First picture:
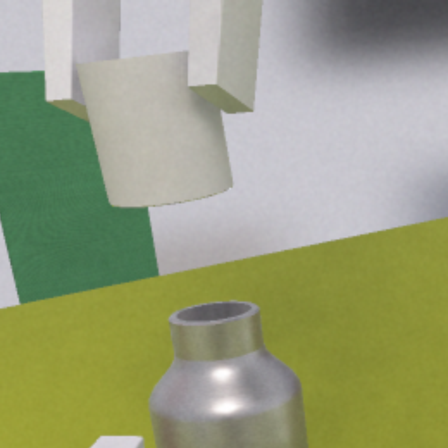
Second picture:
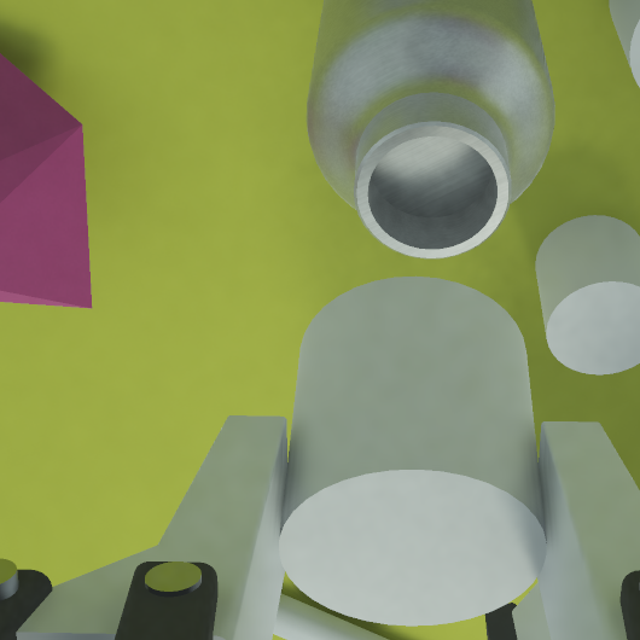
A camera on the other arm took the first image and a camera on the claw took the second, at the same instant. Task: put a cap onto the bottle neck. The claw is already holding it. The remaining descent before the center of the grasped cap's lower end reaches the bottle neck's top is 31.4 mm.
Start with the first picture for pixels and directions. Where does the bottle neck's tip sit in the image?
(214, 311)

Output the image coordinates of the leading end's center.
(172, 193)

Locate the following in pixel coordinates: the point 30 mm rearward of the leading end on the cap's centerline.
(144, 60)

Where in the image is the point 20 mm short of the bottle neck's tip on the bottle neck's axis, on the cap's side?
(203, 235)

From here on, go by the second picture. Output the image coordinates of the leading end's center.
(412, 361)

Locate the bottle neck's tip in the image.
(432, 195)

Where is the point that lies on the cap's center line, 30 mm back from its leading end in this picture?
(412, 547)

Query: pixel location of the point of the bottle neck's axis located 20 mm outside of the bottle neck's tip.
(435, 270)

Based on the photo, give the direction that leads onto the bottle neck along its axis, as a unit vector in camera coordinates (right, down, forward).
[0.01, -0.64, 0.77]

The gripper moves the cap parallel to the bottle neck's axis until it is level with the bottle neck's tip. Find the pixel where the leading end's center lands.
(412, 233)

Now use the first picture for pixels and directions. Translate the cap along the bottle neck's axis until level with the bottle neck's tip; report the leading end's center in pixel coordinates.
(191, 318)

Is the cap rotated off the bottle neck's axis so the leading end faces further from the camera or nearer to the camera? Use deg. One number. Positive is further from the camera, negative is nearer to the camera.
4.4

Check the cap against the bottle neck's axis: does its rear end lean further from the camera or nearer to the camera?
Nearer

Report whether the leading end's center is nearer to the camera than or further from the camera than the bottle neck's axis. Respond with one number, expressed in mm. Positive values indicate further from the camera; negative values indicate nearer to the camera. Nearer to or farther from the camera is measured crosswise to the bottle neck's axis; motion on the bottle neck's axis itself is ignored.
-4.4

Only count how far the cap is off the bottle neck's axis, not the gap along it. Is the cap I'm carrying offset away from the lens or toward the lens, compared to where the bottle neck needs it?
It's offset toward the lens.

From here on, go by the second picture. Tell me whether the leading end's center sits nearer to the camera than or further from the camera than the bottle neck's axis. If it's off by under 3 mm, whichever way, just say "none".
Further

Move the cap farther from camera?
No
